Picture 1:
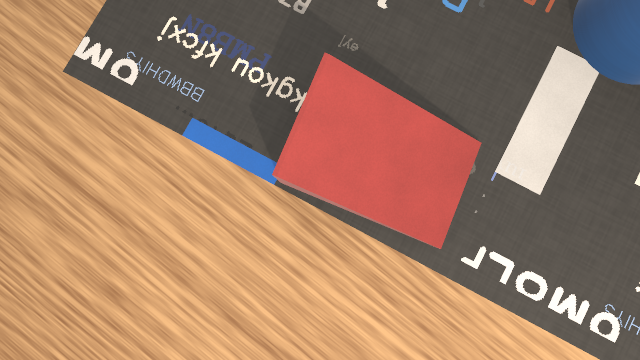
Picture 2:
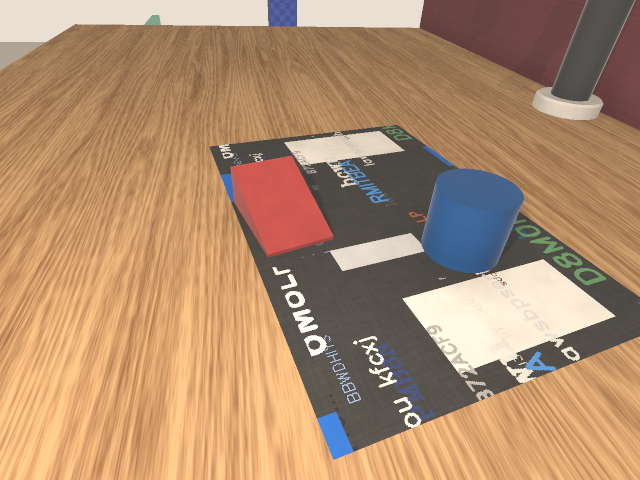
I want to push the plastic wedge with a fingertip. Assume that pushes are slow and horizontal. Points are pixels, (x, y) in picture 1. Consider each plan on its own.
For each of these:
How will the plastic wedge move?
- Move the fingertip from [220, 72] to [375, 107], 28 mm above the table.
It slides, and turns clockwise by about 45° (seen from above).
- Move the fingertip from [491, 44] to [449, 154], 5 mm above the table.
It slides, and turns clockwise by about 25° (seen from above).
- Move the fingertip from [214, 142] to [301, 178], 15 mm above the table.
It slides, and turns counterclockwise by about 25° (seen from above).
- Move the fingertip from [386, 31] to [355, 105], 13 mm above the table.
It slides, and turns counterclockwise by about 15° (seen from above).
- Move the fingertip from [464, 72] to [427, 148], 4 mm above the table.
It slides, and turns clockwise by about 25° (seen from above).
